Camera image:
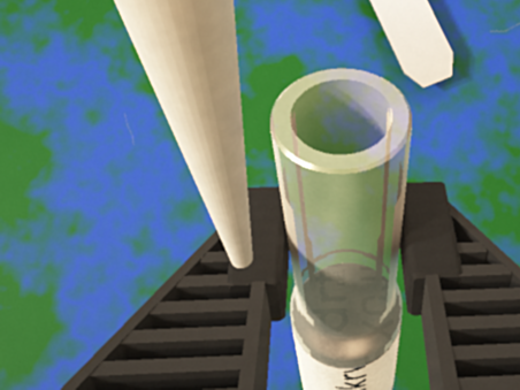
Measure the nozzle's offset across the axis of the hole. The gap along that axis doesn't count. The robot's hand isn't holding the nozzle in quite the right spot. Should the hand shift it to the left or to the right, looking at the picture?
It should shift it to the right.
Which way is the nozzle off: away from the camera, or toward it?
toward
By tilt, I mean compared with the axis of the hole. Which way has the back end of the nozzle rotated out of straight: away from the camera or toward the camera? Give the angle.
Away from the camera, 2°
